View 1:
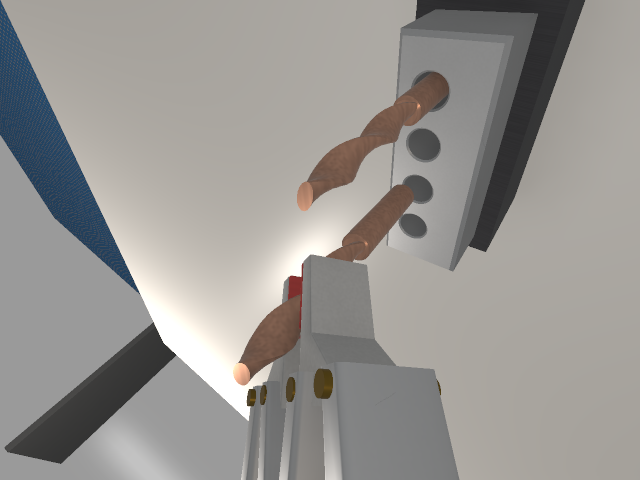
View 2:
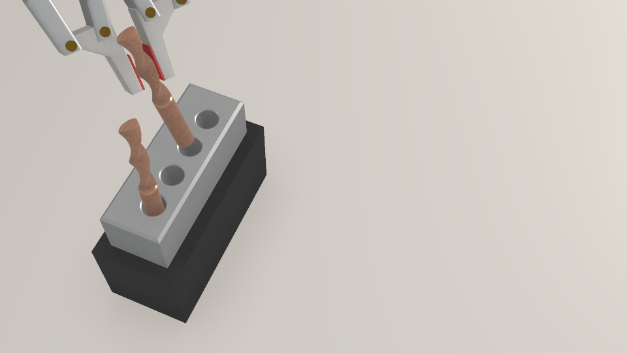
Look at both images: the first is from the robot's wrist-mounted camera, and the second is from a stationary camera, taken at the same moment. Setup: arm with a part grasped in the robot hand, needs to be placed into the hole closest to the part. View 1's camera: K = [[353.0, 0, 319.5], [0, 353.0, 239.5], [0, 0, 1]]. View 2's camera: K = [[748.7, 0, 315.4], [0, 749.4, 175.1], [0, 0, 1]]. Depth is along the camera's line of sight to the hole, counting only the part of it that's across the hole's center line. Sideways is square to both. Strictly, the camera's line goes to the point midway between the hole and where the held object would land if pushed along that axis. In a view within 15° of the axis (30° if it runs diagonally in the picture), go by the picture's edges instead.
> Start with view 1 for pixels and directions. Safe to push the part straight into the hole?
Not yet. Tilt the part's rear end 10 deg to the far side, pivoting on its leading end. Shift the part 3 mm right and 3 mm to the far side. Then slide it straight in.
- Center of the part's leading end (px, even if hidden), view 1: [402, 194]
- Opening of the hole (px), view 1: [417, 189]
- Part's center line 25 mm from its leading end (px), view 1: [376, 224]
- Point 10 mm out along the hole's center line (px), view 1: [406, 202]
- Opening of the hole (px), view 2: [190, 146]
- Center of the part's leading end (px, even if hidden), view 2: [185, 140]
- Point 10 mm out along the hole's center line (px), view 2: [187, 135]
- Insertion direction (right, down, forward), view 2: [-0.02, 0.53, 0.85]
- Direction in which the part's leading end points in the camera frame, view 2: [0.11, 0.43, 0.90]
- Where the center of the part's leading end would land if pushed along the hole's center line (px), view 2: [188, 152]
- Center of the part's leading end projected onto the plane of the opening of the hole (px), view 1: [415, 180]
